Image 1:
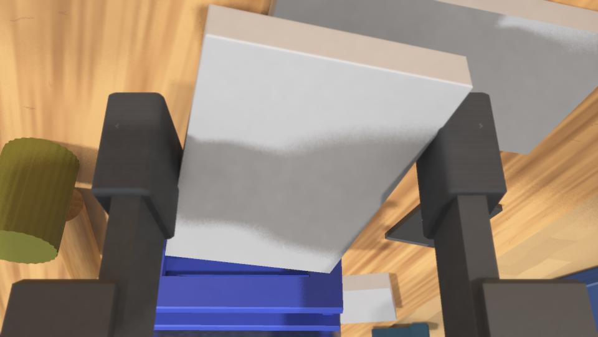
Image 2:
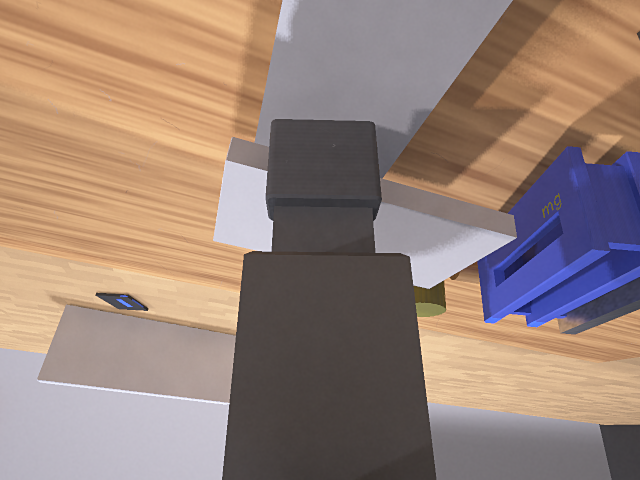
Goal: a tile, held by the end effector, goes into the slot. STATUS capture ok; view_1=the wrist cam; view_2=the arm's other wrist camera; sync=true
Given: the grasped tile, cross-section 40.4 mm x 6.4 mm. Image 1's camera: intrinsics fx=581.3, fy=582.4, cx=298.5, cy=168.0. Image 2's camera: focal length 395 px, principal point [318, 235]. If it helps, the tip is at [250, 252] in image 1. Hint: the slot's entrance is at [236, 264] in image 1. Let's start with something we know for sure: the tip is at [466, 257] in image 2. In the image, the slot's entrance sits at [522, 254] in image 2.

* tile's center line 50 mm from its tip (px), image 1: [305, 132]
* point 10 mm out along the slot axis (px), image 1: [233, 249]
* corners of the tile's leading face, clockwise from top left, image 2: [429, 271], [514, 215], [517, 237], [429, 288]
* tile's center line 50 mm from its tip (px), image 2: [302, 216]
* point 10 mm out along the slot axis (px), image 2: [490, 251]
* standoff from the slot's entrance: 20.1 mm
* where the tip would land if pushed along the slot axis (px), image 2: [535, 263]
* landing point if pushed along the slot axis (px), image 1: [255, 283]
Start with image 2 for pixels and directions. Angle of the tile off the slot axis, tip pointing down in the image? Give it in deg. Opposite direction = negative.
8
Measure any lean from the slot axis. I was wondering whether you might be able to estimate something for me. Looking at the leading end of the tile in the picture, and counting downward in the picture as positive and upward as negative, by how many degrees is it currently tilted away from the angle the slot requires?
+8°
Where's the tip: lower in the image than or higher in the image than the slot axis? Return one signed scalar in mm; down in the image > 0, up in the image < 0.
2.3
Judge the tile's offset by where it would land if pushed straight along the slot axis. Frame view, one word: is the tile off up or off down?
down
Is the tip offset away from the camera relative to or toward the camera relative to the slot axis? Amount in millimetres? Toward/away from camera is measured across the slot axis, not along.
toward, 7.4 mm
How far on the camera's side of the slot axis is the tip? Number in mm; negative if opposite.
7.4
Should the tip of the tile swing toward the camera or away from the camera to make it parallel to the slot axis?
toward
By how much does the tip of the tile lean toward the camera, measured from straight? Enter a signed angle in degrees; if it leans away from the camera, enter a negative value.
-13°
